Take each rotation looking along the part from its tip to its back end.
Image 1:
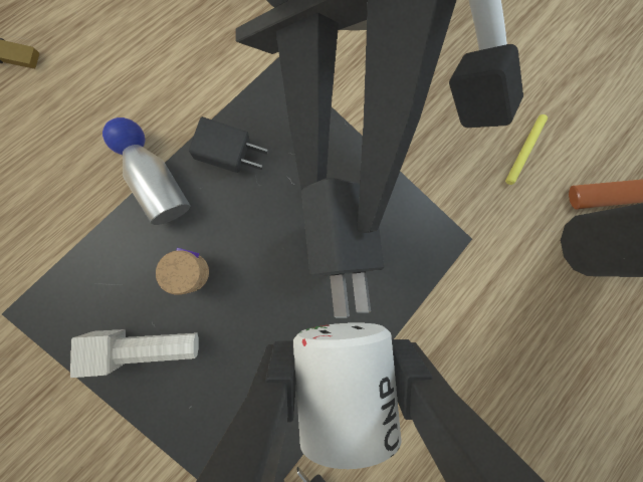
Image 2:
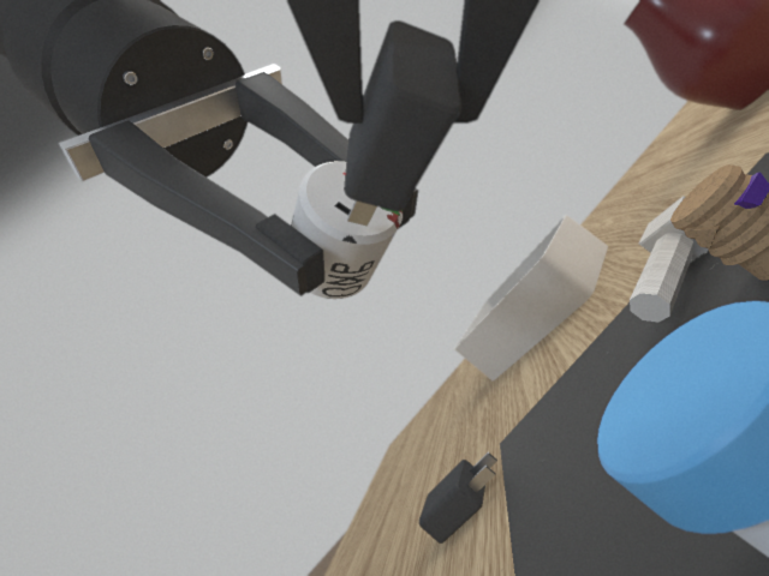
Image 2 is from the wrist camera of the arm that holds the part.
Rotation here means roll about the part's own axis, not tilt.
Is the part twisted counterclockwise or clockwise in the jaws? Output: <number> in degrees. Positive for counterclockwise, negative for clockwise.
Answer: 1
